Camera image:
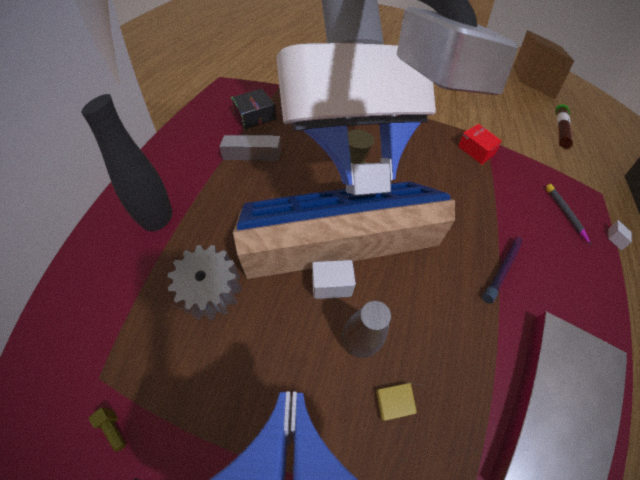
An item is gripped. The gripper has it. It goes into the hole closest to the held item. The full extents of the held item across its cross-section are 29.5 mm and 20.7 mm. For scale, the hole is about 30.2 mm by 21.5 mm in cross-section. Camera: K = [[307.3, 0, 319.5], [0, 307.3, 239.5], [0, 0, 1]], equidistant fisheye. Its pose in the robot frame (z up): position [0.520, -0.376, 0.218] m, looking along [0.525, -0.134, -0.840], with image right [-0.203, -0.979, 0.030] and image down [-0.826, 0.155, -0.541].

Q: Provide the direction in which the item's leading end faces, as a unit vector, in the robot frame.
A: [-0.67, 0.05, -0.75]
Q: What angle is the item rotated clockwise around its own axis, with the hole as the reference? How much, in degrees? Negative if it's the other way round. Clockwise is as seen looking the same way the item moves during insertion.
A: -4
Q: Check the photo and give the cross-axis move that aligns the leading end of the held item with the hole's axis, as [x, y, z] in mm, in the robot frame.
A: [2.2, -1.1, -1.8]
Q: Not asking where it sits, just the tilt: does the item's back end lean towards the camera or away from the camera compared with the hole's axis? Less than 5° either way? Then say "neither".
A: neither
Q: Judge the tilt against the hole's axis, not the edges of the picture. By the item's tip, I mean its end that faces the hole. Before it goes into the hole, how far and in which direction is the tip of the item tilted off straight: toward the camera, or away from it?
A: 4° toward the camera
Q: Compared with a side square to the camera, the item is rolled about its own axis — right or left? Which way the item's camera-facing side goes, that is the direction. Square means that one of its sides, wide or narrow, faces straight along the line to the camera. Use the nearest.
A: Right
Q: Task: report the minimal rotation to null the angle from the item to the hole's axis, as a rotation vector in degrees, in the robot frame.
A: [-2, -3, 2]
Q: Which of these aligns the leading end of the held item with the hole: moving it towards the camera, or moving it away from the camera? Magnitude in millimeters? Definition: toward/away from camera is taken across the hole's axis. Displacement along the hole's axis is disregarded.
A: Can't tell exactly from this view: somewhere between 4 mm towards and 12 mm away. I'd look again from closer, or from another side.
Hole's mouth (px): (368, 196)
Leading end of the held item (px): (368, 192)
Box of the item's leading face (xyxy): [346, 189, 390, 195]
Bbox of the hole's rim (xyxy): [346, 192, 391, 201]
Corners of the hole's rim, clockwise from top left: (346, 196), (381, 192), (391, 196), (353, 201)
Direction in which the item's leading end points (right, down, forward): [0.07, 0.96, 0.27]
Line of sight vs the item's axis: 83°
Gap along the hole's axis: 4 mm
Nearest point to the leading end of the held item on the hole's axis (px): (368, 191)
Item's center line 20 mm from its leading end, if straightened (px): (366, 166)
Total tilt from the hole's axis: 4°
